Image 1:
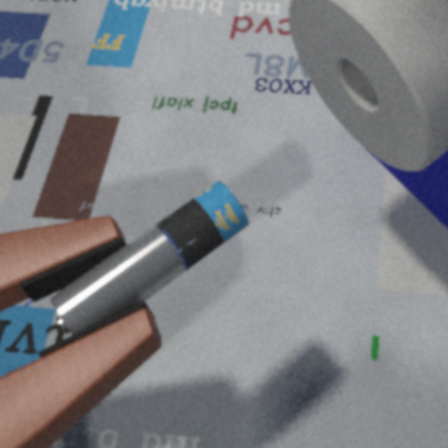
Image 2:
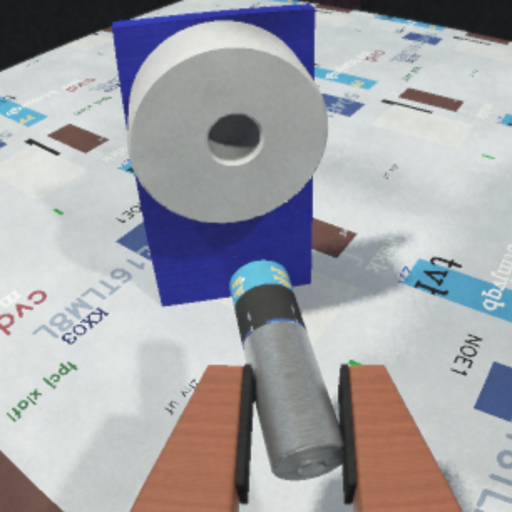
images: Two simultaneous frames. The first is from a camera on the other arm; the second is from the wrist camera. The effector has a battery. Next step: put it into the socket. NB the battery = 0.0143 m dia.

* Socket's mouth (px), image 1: x=356, y=85
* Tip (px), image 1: x=233, y=202
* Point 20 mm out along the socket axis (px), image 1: x=299, y=126
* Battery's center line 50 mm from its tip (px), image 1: x=65, y=323
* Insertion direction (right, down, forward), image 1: [0.76, -0.52, 0.40]
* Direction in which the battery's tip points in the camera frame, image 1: [0.76, -0.51, 0.40]
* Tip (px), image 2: x=259, y=281
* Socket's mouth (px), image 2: x=234, y=140
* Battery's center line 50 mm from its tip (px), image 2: x=310, y=463
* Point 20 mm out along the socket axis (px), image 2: x=246, y=176
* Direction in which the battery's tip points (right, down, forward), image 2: [-0.23, -0.48, 0.85]
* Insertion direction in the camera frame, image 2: [-0.24, -0.48, 0.84]
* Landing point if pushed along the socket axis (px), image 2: x=232, y=186
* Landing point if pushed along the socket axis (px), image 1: x=353, y=114
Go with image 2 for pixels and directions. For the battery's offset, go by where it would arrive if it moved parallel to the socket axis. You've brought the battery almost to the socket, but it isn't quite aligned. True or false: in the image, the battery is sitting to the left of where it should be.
True
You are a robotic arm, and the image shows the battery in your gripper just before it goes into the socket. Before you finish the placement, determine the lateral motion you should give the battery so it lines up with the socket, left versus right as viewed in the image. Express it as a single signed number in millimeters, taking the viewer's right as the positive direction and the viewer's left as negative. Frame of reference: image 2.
+4.3 mm
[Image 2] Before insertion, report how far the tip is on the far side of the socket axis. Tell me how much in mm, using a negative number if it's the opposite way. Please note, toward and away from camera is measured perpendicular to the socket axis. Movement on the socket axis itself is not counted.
15.3
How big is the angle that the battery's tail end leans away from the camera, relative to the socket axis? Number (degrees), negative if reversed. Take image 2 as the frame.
0
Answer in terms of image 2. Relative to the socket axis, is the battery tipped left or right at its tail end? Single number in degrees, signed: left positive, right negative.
1
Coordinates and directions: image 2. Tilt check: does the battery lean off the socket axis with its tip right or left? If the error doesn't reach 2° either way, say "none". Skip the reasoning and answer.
none
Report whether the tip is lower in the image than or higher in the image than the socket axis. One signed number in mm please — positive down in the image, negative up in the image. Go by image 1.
5.9
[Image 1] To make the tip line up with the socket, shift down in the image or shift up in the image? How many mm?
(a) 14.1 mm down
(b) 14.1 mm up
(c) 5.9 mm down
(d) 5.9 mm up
d
